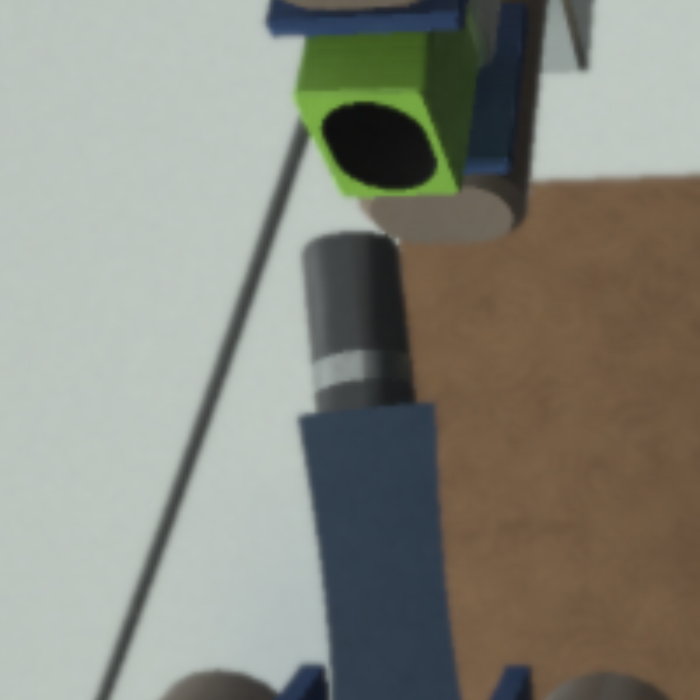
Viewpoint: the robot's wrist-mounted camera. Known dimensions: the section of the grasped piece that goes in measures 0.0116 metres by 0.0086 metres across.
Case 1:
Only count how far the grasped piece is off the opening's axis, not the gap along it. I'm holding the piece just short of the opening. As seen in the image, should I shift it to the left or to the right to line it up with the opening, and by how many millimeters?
To the right, 1.0 mm
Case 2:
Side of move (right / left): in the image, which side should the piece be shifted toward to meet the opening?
Right
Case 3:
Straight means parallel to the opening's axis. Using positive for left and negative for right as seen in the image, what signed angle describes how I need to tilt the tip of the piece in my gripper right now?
-14°
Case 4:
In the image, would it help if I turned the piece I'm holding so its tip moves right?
Yes
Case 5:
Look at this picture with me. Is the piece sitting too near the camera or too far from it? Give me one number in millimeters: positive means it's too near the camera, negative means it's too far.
+2.8 mm
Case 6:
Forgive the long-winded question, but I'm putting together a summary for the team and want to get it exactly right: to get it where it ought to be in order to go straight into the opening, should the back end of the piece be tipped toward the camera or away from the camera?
Toward
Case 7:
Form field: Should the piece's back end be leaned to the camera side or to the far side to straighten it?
The back end should be leaned 13° to the camera side.
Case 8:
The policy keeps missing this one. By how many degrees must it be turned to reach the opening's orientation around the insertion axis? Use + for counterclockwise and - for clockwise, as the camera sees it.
16°
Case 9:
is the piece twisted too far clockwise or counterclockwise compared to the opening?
clockwise
